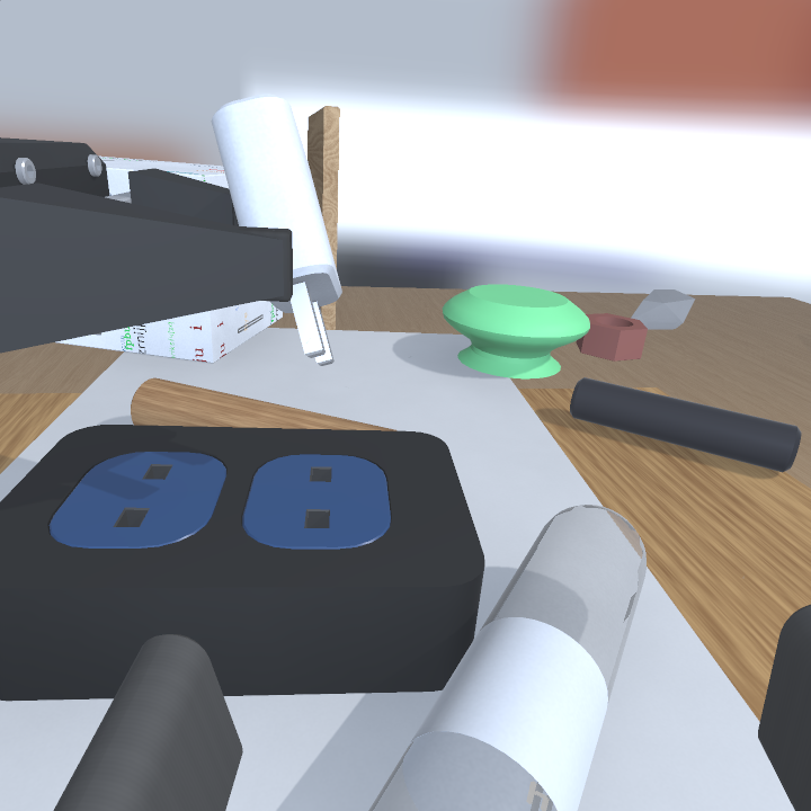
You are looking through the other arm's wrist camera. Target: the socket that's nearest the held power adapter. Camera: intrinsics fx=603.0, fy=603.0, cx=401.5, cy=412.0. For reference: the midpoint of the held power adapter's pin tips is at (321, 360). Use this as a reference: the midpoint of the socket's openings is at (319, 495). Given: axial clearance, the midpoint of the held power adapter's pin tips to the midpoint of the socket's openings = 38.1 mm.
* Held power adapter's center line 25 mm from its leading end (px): (294, 258)
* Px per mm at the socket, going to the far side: 2.0
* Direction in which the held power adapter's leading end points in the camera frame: [0.26, 0.97, 0.00]
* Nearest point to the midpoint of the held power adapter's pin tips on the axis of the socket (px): (320, 358)
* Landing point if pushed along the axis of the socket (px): (319, 497)
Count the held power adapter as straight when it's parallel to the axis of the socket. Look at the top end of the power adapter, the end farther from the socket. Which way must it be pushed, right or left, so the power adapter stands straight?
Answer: Right
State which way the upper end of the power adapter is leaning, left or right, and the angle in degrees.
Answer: Left, 15 degrees
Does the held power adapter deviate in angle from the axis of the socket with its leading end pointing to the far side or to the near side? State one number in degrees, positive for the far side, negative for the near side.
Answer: -26
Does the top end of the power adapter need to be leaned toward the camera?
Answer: Yes
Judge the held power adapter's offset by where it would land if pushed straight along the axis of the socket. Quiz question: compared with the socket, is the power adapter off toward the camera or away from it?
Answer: Toward it
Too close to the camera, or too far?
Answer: Too close.
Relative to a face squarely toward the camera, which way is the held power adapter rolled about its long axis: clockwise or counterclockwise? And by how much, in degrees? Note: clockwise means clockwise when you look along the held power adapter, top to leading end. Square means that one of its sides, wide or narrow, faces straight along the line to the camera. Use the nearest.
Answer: 5° clockwise
